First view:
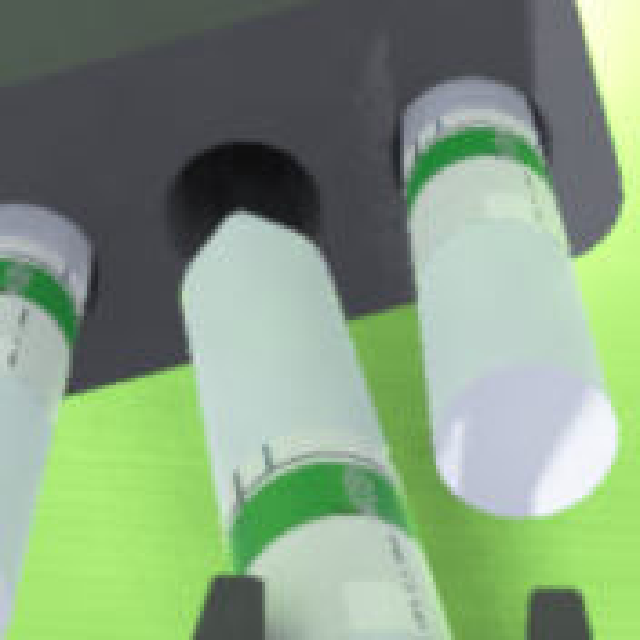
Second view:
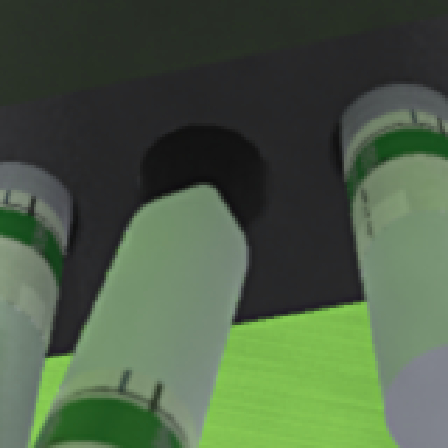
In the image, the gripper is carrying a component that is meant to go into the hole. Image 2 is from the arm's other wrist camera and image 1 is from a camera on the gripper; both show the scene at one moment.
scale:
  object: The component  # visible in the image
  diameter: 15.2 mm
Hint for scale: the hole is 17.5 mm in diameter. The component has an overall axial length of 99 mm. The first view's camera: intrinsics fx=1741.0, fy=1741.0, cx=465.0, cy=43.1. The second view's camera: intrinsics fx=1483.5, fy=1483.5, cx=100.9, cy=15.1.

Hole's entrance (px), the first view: (244, 213)
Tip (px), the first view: (240, 228)
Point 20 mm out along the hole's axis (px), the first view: (237, 307)
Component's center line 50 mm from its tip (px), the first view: (312, 508)
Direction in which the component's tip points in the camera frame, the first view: [-0.24, -0.38, 0.89]
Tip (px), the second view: (204, 197)
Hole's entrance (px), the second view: (203, 185)
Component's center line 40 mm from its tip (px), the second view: (141, 377)
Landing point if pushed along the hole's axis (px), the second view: (205, 185)
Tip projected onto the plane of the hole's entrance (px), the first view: (241, 213)
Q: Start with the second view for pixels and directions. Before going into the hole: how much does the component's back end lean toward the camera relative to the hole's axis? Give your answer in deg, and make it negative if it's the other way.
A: 0
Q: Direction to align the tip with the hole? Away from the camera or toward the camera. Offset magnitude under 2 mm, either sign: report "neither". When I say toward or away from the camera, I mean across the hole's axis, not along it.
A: neither
